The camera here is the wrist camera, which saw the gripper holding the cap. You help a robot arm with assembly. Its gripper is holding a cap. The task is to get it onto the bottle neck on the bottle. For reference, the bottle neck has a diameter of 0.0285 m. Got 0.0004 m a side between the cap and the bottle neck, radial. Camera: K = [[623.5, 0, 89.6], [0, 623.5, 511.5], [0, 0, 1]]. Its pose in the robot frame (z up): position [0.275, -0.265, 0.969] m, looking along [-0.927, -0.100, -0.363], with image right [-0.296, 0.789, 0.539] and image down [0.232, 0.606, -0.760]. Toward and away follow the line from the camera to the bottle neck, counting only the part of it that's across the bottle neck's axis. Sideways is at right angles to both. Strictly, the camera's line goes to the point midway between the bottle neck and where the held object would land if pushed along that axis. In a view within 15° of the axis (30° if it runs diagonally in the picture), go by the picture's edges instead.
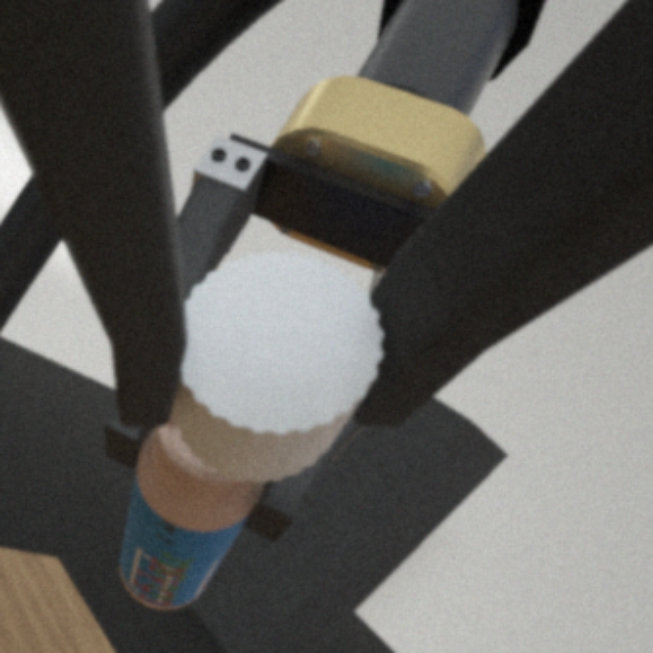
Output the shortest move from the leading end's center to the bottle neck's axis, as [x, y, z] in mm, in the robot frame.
[-3.8, -7.0, 2.8]

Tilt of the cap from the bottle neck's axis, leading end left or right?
Right

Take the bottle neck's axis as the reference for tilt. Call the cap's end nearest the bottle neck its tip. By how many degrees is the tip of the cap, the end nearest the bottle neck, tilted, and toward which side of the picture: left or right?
4° to the right

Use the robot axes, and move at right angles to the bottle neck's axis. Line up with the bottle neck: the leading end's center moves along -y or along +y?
-y

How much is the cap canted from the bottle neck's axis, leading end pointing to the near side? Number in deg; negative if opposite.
-11

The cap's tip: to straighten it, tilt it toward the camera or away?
Toward, by 11°.

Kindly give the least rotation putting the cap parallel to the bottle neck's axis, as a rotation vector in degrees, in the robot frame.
[-2, -12, 0]

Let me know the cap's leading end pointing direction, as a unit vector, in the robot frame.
[-0.87, 0.16, -0.48]

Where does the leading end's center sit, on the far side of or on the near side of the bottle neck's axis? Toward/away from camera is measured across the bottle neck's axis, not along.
Near side

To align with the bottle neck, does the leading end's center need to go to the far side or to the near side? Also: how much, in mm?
Far side, 6.1 mm
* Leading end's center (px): (255, 404)
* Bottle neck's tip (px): (216, 429)
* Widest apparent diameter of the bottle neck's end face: 114 px
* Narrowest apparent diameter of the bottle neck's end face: 95 px
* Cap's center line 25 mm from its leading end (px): (275, 340)
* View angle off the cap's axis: 25°
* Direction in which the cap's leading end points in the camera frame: [0.13, 0.26, 0.96]
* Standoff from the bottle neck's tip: 22.8 mm
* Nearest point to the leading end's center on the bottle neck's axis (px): (237, 372)
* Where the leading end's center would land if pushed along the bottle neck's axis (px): (231, 458)
